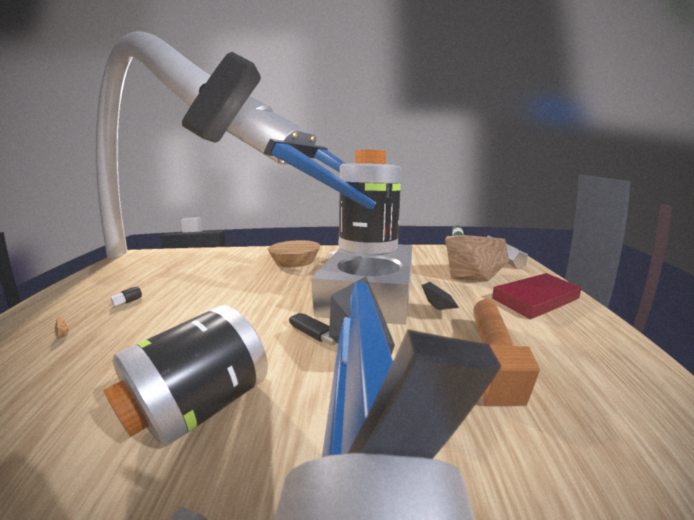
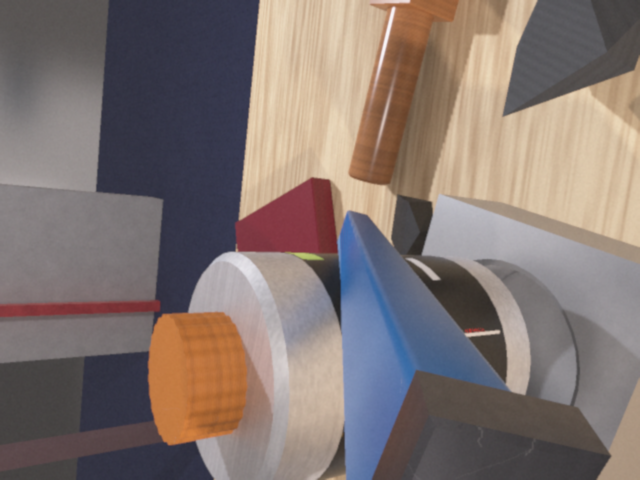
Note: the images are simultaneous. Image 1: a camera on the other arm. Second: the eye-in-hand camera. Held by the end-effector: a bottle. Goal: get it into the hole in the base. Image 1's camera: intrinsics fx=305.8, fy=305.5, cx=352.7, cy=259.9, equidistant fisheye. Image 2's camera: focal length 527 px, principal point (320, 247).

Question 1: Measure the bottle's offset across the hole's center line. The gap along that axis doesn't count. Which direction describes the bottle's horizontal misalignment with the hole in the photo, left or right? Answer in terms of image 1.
Left
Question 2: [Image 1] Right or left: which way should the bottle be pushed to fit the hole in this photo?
It should be pushed to the right.
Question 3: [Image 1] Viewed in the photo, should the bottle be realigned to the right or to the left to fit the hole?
Right
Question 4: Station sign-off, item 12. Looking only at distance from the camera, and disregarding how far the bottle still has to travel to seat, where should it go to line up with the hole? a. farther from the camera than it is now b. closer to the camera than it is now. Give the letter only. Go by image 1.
a
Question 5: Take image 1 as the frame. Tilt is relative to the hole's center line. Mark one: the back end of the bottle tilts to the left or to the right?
right
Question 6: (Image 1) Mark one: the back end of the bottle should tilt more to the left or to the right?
left
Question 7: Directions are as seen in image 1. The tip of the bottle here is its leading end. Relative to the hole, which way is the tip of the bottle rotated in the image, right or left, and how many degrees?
Left, 1.9 degrees
